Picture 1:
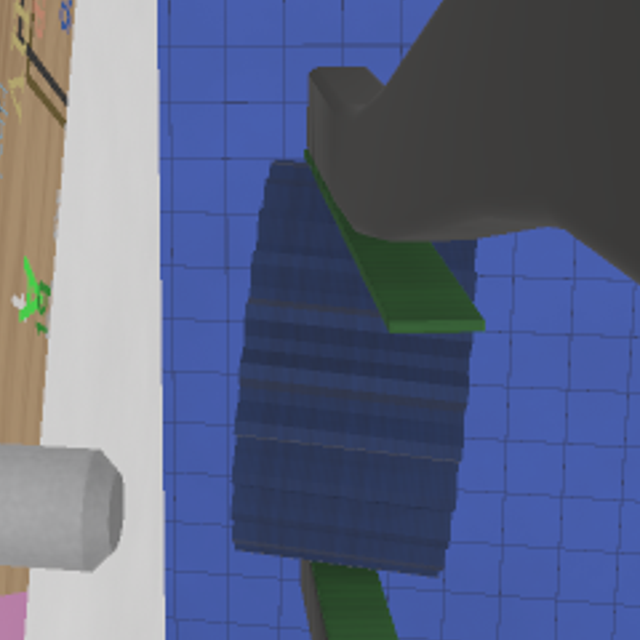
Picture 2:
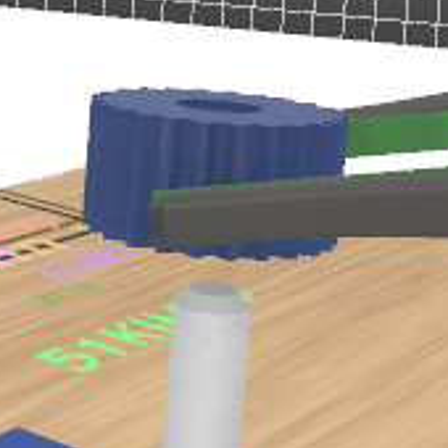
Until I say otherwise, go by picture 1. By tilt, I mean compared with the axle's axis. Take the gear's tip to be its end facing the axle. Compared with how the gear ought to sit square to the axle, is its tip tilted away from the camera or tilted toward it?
Toward it
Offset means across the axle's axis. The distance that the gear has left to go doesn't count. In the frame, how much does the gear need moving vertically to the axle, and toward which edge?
14.7 mm, toward the bottom edge
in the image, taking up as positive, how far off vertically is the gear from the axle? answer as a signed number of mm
+14.7 mm
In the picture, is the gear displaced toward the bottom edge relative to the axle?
No
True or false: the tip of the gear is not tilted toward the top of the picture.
False
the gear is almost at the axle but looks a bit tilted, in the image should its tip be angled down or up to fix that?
its tip should be angled down.
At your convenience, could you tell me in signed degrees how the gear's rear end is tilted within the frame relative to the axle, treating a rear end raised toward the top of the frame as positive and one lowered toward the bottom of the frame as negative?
-4°
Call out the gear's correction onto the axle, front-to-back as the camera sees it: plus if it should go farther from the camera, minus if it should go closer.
+6.6 mm
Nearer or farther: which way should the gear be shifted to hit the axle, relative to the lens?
Farther
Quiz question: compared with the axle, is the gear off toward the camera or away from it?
Toward it
